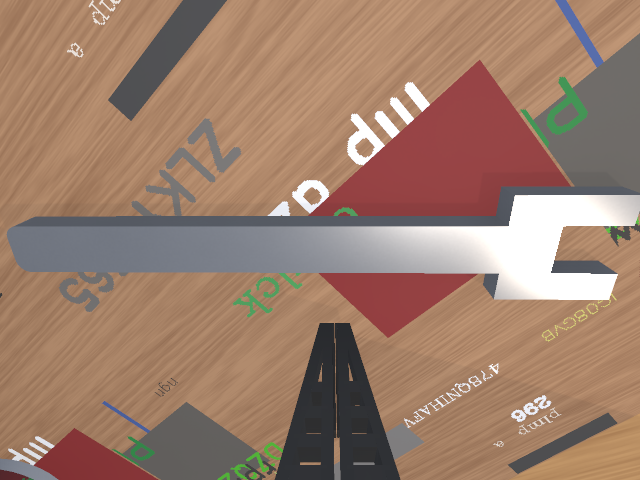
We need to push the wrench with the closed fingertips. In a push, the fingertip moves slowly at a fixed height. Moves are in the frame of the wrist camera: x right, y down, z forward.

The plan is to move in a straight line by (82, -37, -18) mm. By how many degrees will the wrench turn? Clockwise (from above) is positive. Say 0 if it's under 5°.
-13

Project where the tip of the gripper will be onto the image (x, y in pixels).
(606, 221)

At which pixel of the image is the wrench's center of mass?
(339, 244)
